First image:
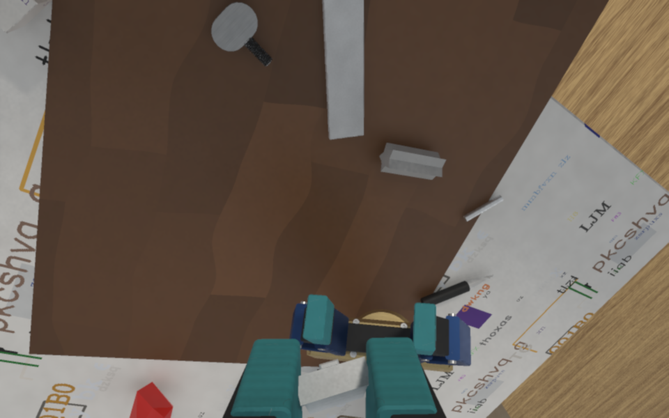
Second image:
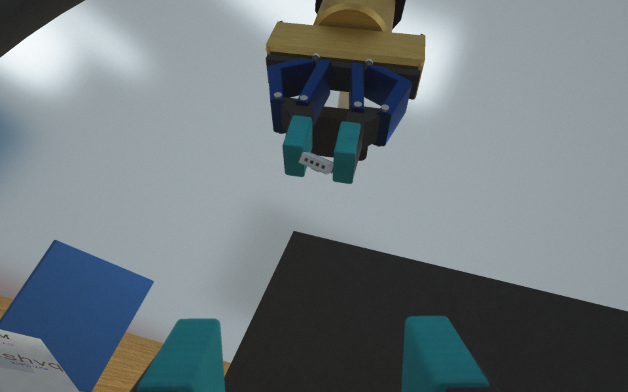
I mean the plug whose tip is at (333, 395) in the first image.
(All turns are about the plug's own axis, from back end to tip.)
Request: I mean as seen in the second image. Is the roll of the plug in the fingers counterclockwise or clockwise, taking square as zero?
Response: Clockwise

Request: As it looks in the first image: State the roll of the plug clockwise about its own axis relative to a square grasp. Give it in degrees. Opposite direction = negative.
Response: -15
